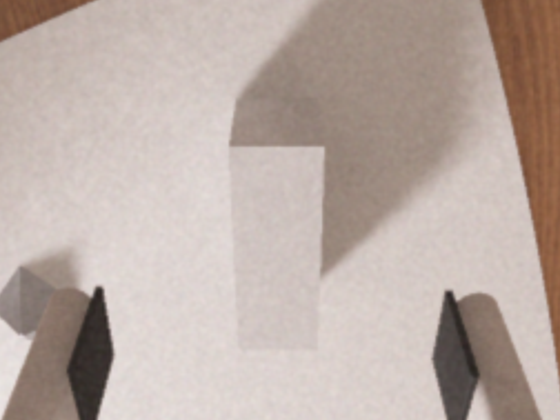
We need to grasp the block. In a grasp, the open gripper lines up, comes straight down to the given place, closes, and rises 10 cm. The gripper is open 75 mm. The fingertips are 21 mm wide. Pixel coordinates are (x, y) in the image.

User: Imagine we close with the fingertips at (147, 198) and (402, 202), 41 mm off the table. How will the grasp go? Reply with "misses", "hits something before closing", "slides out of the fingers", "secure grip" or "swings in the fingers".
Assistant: misses
